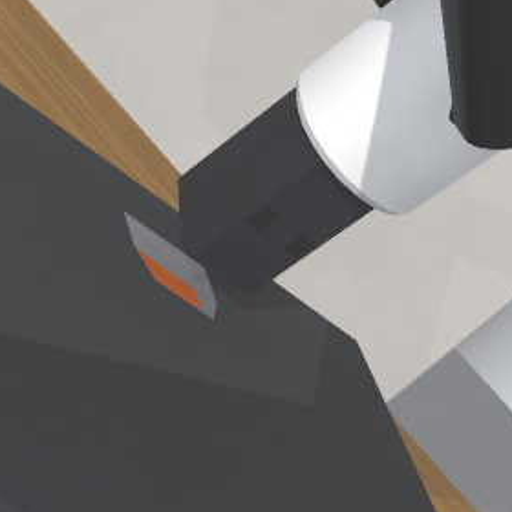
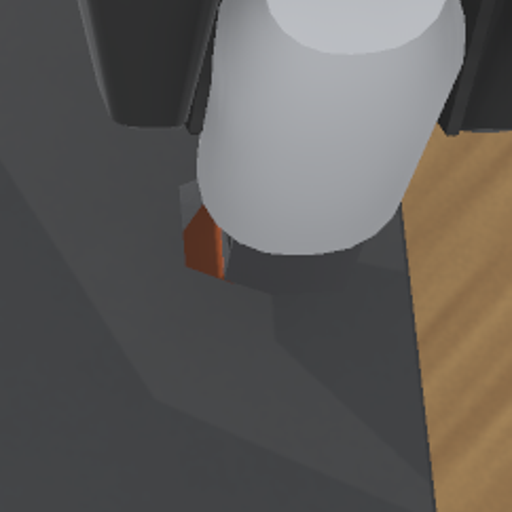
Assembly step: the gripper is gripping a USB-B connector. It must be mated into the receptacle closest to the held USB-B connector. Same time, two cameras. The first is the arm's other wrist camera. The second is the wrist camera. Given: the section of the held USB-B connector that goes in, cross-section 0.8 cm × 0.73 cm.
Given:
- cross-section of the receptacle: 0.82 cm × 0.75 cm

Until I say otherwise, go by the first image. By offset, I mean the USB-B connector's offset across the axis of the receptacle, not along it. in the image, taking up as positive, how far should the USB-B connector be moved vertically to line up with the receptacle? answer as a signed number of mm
+0.7 mm
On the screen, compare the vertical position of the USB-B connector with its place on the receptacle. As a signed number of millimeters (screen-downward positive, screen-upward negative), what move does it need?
-0.7 mm
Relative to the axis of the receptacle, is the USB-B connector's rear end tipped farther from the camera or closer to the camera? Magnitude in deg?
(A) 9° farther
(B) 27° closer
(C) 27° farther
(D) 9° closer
D
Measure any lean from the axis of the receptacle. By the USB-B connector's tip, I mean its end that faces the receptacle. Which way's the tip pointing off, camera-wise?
Away from the camera.
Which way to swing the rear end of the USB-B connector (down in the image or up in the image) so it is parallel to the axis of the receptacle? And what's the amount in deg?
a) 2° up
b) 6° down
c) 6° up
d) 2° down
c
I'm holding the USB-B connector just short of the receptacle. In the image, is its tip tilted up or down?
Up
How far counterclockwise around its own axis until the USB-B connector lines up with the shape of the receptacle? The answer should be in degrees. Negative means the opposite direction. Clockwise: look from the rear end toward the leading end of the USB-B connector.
1
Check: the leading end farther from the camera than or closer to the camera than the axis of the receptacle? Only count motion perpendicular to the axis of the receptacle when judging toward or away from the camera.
farther
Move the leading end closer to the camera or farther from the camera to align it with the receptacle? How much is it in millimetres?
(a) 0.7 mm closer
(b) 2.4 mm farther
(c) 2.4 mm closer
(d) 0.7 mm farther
c
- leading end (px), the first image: (216, 242)
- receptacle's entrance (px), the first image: (174, 268)
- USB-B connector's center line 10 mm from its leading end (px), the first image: (326, 162)
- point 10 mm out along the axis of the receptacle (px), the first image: (277, 171)
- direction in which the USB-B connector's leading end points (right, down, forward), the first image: [-0.61, 0.51, 0.60]
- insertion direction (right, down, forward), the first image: [-0.62, 0.64, 0.45]
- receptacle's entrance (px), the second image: (239, 225)
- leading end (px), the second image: (279, 237)
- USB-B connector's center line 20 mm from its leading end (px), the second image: (315, 115)
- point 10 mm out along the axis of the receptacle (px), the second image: (284, 168)
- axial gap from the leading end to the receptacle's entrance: 2.8 mm
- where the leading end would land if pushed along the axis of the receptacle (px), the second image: (267, 252)
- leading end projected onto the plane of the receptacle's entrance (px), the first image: (188, 268)
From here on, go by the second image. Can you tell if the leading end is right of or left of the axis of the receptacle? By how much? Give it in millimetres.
1.7 mm right
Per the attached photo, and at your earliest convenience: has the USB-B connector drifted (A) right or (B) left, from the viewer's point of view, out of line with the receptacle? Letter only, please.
A
